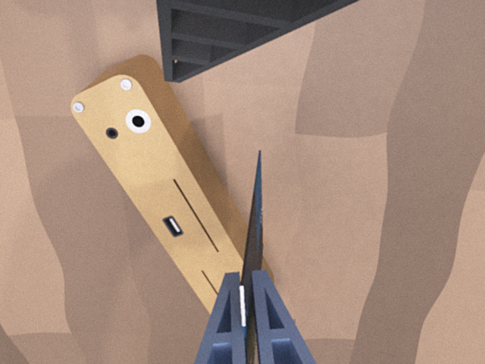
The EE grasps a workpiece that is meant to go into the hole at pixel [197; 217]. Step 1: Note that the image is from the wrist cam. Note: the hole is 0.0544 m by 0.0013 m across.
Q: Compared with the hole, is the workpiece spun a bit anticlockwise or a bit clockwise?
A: clockwise
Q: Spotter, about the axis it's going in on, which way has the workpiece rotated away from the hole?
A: Clockwise
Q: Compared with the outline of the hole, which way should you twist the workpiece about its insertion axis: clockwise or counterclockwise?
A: Twist it counterclockwise.
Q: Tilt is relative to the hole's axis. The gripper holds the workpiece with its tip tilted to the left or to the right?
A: The tip is tilted to the right.
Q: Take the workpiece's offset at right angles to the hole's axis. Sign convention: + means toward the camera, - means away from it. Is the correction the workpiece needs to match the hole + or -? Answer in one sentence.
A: The correction is -.
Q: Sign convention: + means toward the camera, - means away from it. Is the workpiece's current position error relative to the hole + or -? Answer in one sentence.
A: The error is +.
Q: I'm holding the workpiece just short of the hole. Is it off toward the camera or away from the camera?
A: It's off toward the camera.
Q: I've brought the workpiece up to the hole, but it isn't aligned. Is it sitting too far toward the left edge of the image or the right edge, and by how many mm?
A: The right edge, 32.2 mm
